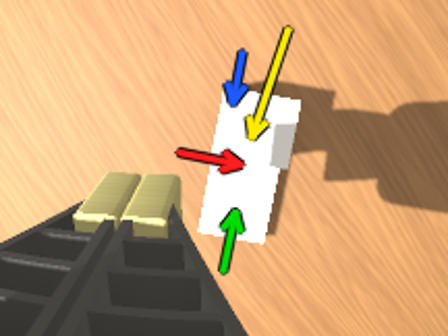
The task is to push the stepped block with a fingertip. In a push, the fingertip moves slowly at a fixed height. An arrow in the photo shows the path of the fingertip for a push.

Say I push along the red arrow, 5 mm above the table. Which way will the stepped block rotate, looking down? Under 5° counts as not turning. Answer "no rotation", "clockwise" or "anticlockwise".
anticlockwise
